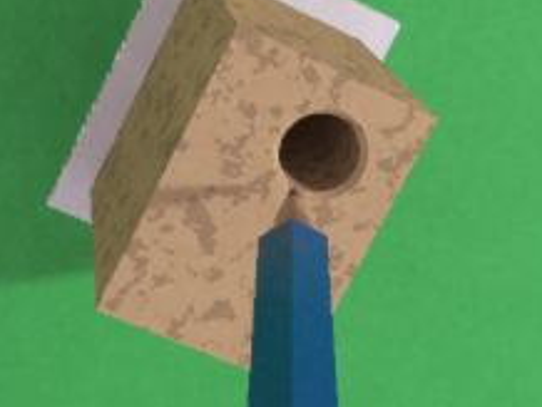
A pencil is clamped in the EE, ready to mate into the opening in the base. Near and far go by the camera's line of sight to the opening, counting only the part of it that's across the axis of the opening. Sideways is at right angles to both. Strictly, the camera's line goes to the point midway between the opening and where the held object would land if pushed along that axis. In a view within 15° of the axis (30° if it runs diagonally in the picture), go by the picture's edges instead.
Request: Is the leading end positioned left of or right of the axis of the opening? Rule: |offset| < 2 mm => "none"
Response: left
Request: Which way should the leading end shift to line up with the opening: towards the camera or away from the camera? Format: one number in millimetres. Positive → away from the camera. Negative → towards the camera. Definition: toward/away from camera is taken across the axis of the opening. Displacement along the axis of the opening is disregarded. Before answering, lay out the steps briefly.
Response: Leading end at (293, 190), opening at (320, 154)
Gap along the axis ≈ 4.0 mm
Pushed straight in, it lands at (289, 182)
Its miss has a component of 8.8 px away from the camera
Scale that way ≈ 6.17 px/mm
Offset = 8.8 / 6.17 = 1.4 mm
=> -1.4
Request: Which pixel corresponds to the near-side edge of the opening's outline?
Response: (301, 120)
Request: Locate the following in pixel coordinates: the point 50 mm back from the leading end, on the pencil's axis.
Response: (293, 344)
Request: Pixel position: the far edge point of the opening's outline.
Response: (339, 188)
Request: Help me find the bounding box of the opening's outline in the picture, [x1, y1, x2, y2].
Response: [279, 114, 361, 194]
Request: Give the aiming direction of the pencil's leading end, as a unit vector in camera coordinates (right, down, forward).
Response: [0.00, -0.33, 0.94]
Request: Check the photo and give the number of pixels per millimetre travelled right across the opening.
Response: 6.6
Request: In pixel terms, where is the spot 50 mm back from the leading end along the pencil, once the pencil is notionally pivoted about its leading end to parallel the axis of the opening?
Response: (363, 329)
